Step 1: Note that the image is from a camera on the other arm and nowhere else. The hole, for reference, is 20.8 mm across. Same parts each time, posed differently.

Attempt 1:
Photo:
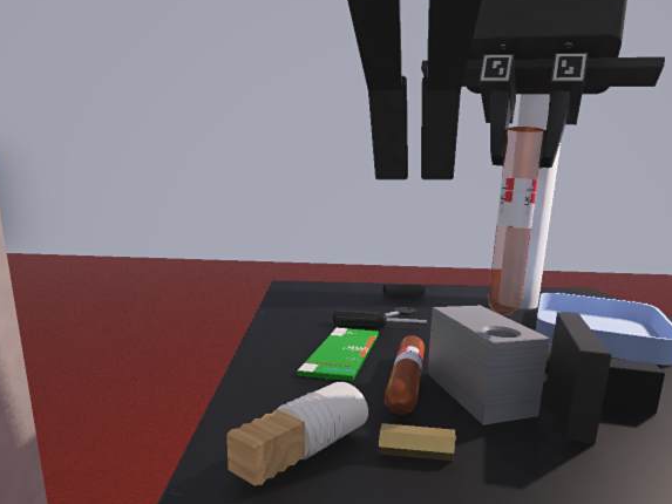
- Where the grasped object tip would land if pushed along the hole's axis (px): (501, 331)
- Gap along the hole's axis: 11.2 mm

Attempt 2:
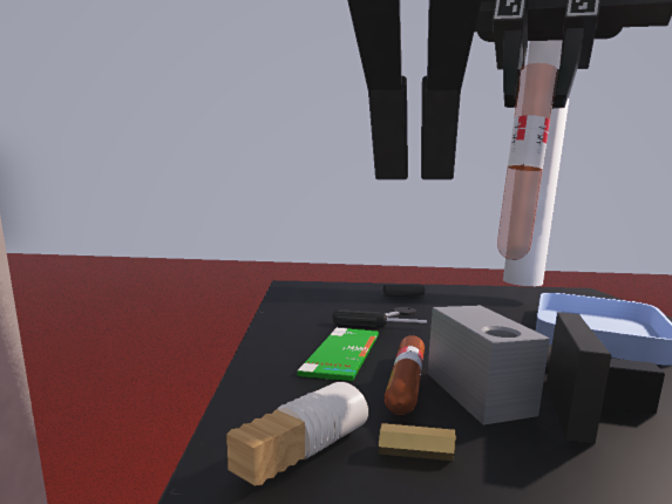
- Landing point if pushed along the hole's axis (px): (503, 330)
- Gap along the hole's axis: 44.9 mm

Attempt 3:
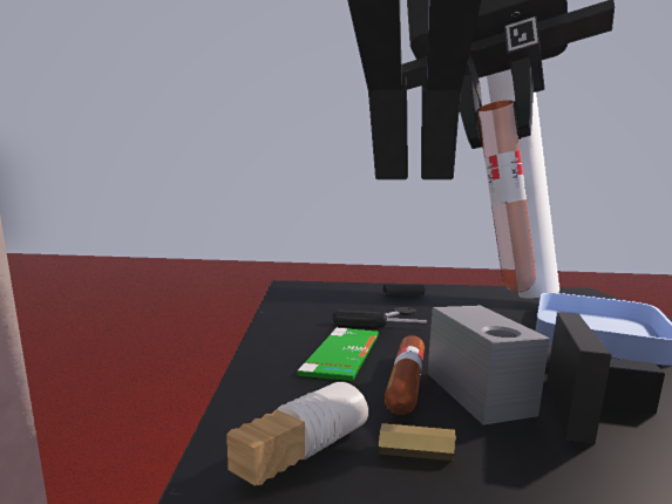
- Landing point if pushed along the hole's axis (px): (515, 333)
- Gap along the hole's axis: 26.5 mm

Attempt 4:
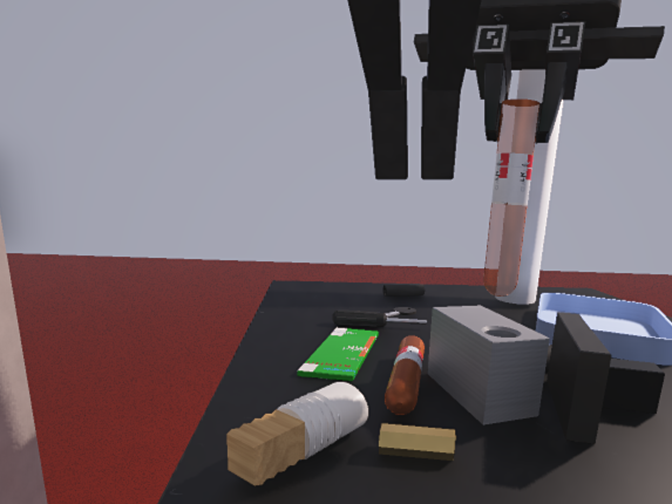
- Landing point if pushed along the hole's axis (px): (494, 333)
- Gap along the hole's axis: 23.7 mm

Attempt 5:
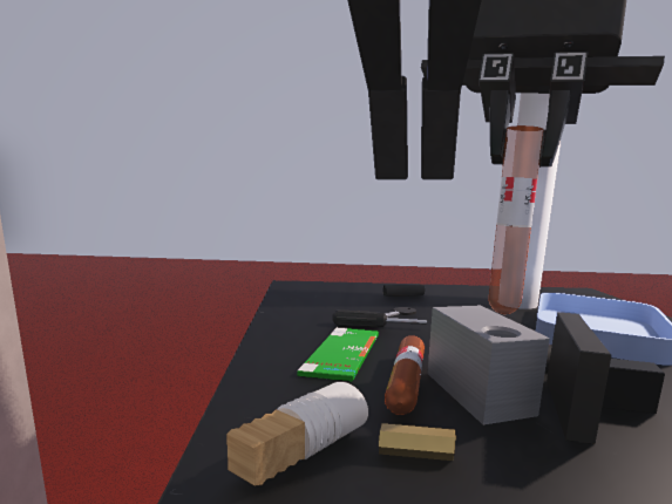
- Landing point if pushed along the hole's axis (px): (501, 331)
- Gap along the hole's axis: 11.7 mm

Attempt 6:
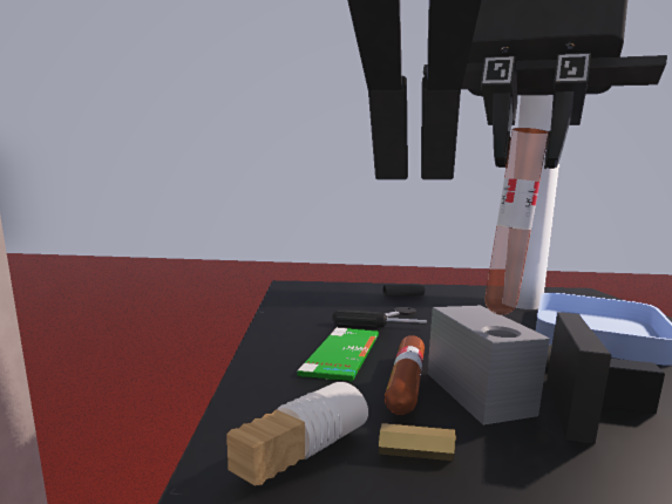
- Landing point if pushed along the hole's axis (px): (496, 330)
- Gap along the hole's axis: 10.8 mm
